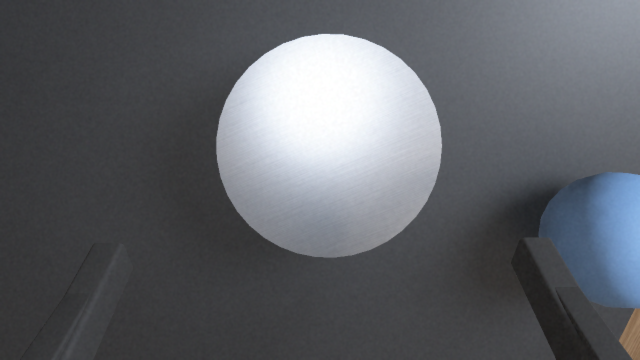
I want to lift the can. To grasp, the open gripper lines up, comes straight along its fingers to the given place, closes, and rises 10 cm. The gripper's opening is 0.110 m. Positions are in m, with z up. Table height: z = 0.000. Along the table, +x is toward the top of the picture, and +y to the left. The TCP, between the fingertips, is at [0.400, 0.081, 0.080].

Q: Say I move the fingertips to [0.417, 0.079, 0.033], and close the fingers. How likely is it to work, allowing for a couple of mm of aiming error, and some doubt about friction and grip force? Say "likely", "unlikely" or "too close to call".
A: too close to call
